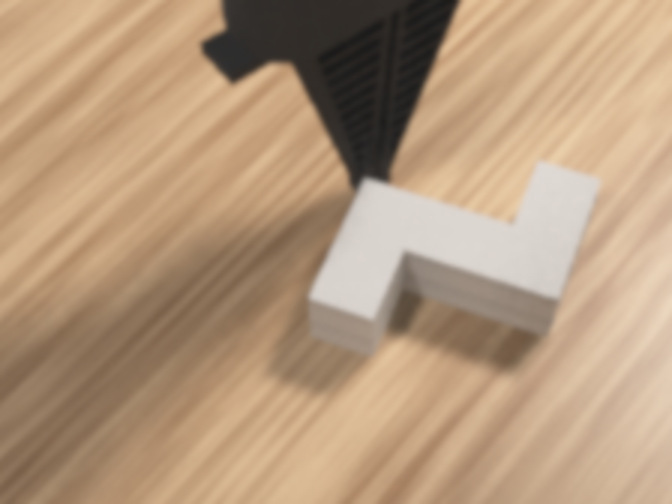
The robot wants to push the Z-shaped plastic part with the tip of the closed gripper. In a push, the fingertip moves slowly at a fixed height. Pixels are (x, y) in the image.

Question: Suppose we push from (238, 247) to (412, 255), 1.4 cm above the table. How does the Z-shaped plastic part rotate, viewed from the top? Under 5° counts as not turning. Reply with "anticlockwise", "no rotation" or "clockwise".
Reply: no rotation
